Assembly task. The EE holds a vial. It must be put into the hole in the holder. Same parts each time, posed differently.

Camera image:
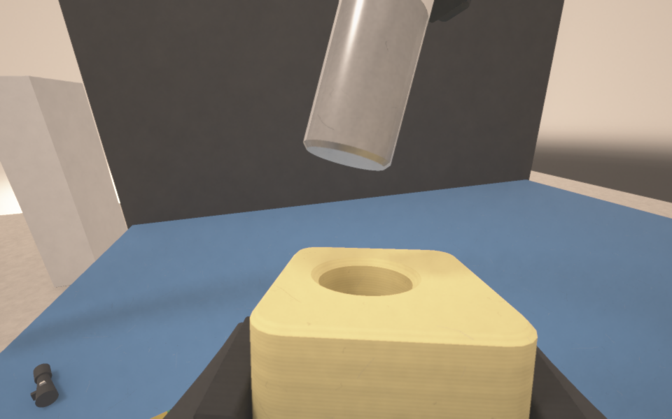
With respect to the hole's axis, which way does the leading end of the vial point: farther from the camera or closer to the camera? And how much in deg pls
7.4° closer

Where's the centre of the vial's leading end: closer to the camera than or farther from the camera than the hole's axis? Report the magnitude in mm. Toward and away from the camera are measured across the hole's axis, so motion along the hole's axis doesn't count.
2.3 mm closer
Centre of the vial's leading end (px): [345, 159]
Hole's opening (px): [365, 273]

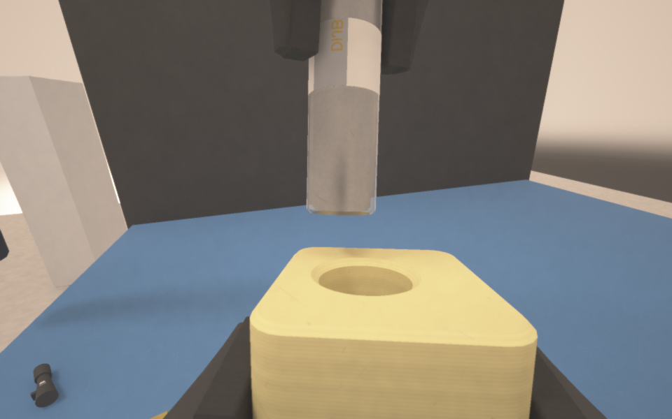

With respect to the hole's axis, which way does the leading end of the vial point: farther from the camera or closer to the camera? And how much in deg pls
3.6° closer

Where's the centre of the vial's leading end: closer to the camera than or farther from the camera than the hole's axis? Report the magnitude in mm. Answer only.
13.4 mm farther
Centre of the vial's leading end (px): [341, 212]
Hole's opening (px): [365, 273]

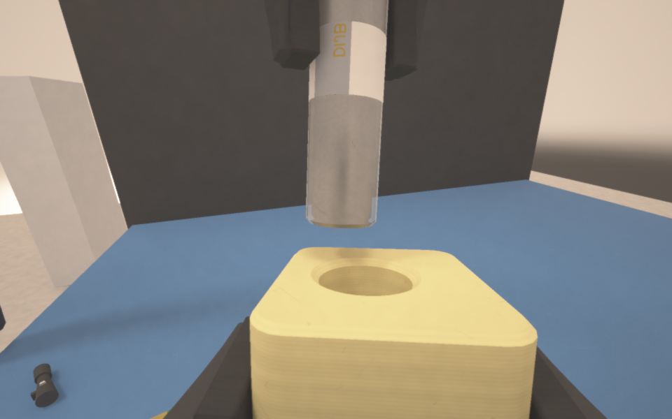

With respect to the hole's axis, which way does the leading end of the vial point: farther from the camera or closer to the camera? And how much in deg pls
0.6° closer

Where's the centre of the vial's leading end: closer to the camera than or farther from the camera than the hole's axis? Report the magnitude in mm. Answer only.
11.7 mm farther
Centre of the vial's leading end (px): [340, 222]
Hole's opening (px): [365, 273]

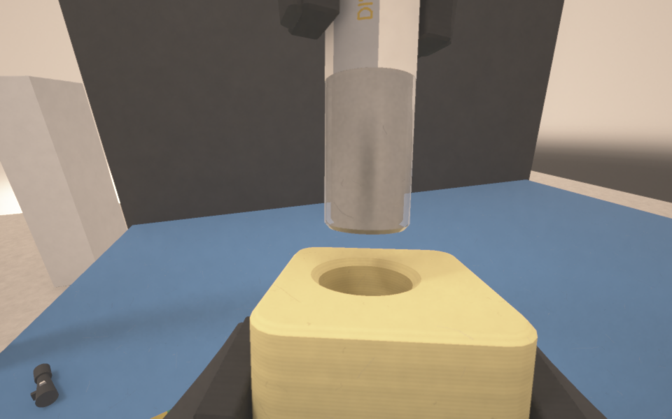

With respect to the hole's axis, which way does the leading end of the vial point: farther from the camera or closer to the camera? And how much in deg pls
0.0°

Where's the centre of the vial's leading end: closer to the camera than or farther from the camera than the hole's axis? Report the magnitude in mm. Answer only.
0.0 mm
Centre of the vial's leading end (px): [366, 226]
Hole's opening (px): [365, 273]

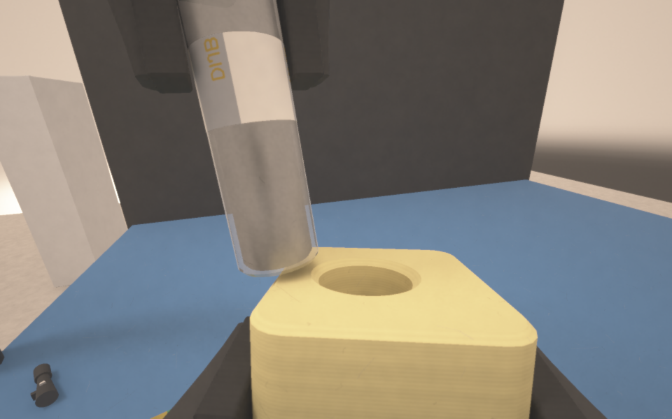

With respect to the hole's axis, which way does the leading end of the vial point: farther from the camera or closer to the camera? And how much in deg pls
3.5° farther

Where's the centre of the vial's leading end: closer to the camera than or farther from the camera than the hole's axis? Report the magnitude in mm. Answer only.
2.9 mm farther
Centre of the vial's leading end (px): [279, 261]
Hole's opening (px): [365, 273]

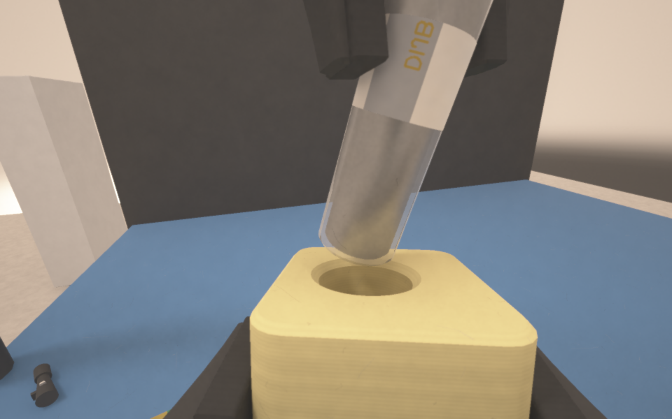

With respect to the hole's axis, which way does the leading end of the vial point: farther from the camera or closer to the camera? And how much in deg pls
13.7° farther

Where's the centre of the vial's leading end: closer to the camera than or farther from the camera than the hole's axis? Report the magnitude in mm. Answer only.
4.1 mm farther
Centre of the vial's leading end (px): [355, 245]
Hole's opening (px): [365, 273]

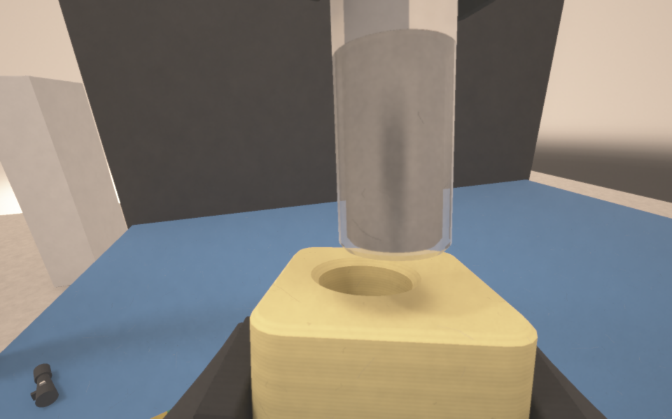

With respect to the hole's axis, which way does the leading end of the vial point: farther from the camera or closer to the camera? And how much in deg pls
1.4° farther

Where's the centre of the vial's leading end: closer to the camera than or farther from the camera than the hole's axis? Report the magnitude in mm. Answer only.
13.3 mm closer
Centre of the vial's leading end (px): [393, 245]
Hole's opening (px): [365, 273]

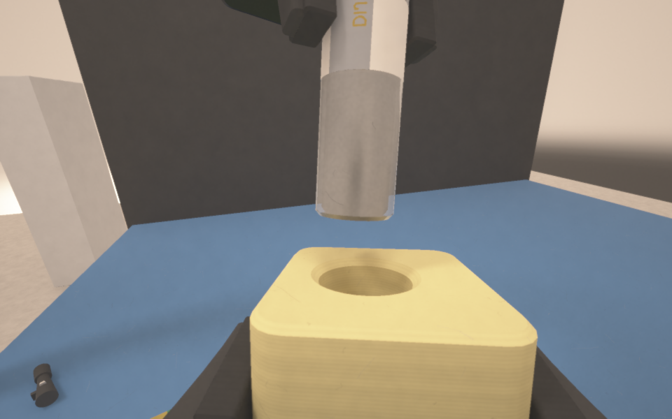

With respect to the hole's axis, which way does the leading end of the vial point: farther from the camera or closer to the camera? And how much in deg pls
1.0° closer

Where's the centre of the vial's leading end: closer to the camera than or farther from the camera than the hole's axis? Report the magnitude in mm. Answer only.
5.1 mm farther
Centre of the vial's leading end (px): [353, 215]
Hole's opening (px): [365, 273]
